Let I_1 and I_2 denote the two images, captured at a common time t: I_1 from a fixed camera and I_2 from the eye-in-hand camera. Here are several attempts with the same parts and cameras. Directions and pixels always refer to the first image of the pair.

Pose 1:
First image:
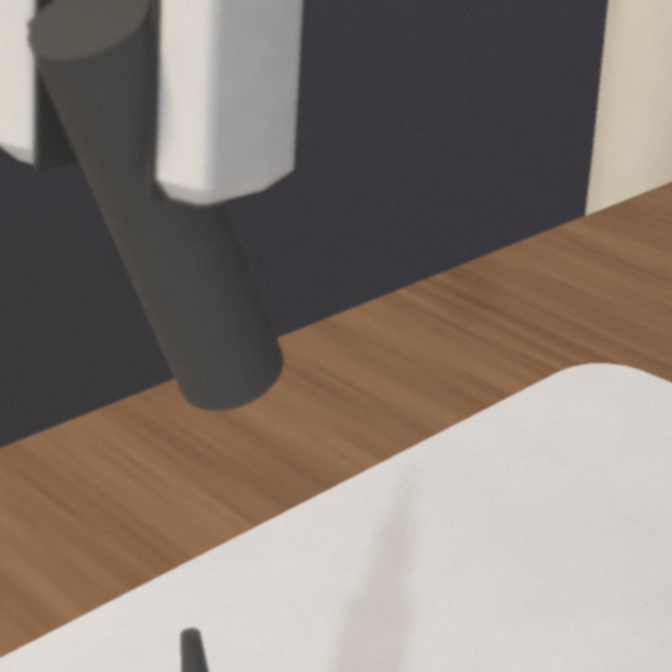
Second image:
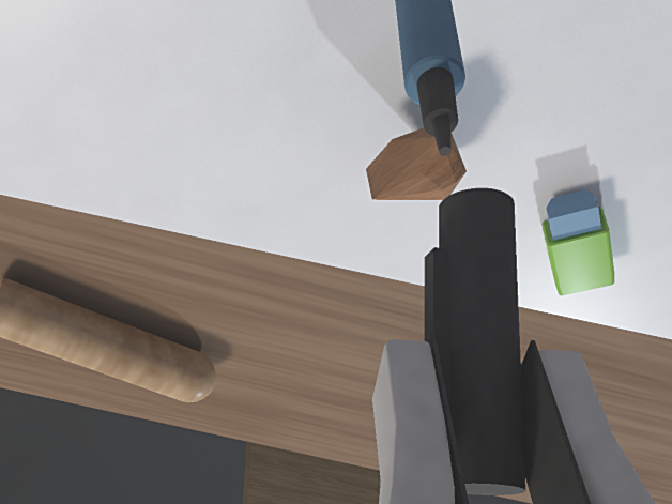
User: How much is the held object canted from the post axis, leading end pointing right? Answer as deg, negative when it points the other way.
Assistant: 13
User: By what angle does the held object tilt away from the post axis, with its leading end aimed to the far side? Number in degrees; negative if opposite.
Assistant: 14
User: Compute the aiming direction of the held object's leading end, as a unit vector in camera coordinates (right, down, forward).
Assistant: [0.28, 0.69, 0.67]

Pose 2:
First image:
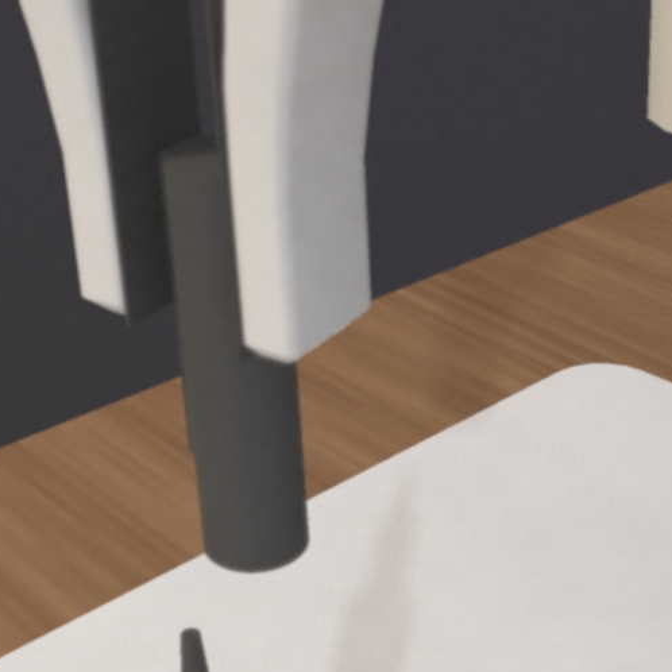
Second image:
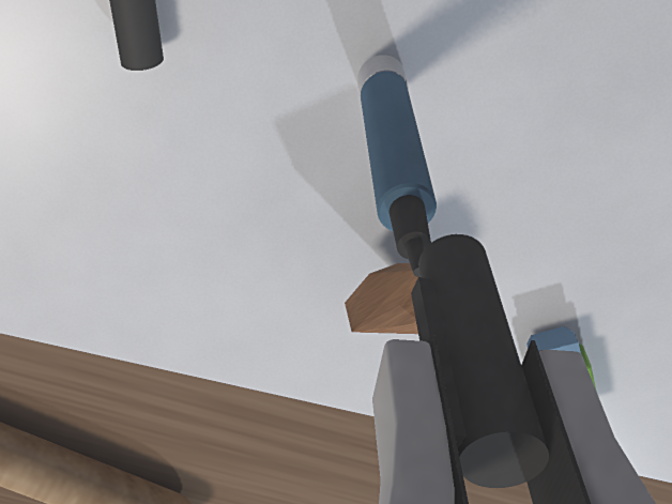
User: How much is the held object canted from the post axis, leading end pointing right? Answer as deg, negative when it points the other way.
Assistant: 0
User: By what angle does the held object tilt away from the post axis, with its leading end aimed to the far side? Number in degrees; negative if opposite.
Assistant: 0
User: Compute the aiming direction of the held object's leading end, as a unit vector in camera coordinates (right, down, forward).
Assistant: [0.08, 0.87, 0.48]

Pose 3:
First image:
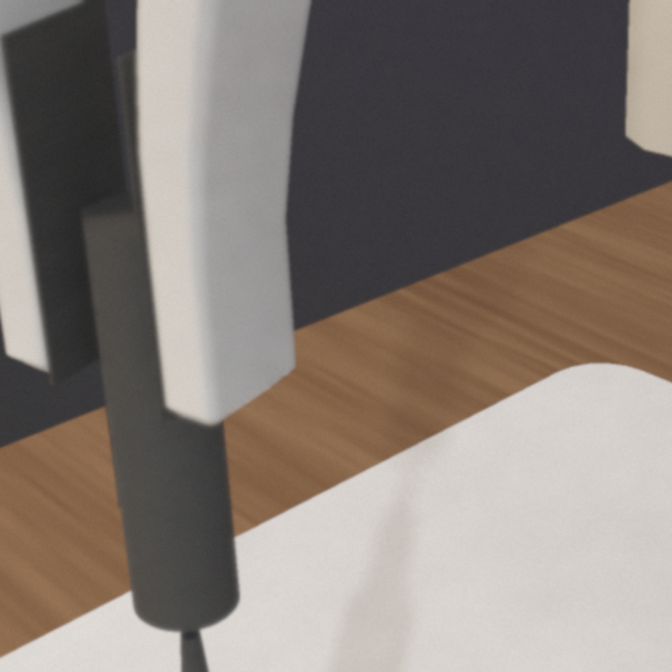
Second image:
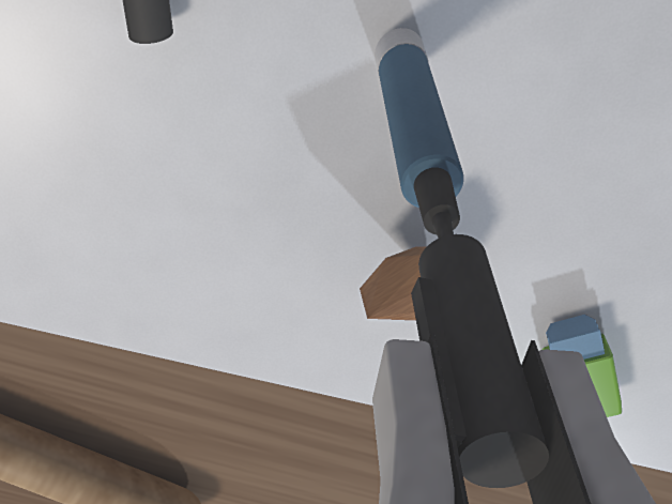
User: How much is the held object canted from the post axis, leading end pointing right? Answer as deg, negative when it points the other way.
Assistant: 0
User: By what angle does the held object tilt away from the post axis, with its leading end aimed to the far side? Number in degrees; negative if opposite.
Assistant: 0
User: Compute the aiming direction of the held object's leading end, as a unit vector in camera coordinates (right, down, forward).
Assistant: [0.08, 0.87, 0.48]

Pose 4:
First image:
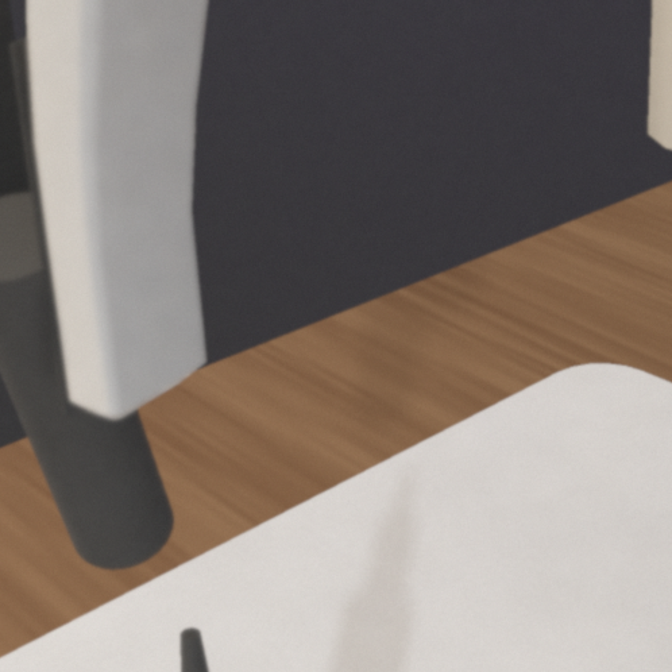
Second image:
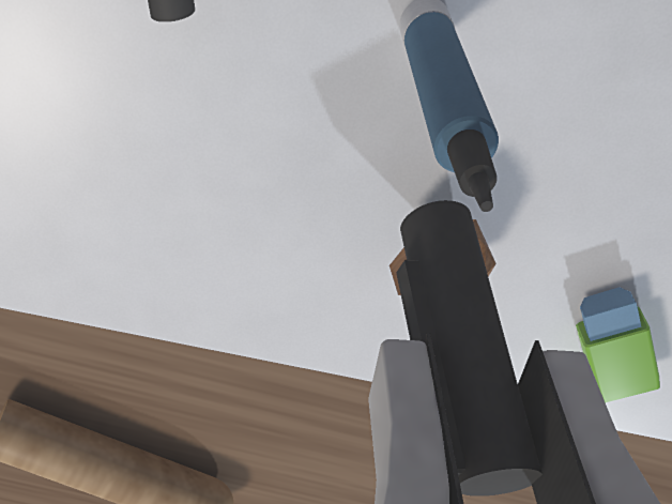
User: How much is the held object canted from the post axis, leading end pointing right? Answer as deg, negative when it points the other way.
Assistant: 8
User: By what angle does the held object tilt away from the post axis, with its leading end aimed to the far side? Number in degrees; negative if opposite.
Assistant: 19
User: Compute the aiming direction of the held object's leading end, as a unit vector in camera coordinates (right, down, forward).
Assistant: [0.18, 0.64, 0.74]
